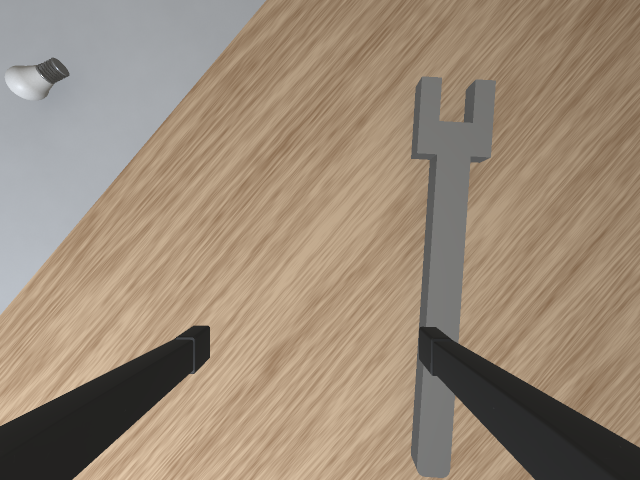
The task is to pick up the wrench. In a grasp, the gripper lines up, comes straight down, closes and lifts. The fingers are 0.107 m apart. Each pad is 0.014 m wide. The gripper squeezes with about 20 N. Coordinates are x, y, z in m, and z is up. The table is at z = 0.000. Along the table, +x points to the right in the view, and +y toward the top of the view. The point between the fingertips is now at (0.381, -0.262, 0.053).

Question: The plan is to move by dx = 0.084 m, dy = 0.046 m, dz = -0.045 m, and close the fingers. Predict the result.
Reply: It's held firmly, and lifts cleanly.

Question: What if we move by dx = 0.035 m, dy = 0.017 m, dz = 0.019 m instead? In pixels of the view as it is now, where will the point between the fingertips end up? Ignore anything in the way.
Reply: (392, 320)

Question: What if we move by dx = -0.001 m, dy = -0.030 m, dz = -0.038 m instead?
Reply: (313, 366)
